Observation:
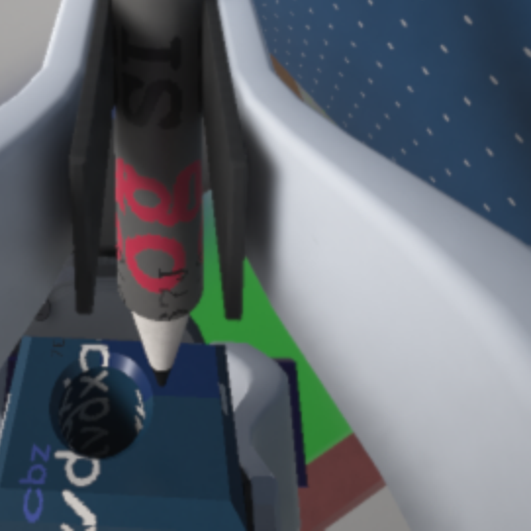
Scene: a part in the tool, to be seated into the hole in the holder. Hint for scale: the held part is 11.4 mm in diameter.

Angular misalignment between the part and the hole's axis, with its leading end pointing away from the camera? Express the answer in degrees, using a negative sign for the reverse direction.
0

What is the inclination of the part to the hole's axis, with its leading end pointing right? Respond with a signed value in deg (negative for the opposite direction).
0

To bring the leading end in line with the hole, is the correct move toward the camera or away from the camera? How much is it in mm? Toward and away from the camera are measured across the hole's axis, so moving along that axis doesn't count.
away, 2.7 mm

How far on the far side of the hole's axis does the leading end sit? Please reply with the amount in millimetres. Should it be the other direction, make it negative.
-2.7

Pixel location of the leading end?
(161, 383)

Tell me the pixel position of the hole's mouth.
(101, 401)

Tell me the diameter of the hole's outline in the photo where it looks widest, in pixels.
91 px

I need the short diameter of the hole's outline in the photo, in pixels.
85 px

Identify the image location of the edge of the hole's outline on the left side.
(58, 401)

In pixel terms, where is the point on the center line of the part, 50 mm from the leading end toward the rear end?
(157, 31)

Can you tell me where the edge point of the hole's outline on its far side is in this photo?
(102, 359)

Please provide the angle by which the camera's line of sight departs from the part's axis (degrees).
41°

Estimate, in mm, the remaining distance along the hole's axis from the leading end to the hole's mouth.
6.0 mm

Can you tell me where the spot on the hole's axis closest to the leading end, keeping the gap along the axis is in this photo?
(100, 363)

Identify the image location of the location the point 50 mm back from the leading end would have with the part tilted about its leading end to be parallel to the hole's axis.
(160, 31)

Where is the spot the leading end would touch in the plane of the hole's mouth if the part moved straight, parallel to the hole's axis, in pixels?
(161, 421)

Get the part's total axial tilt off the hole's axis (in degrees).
0°
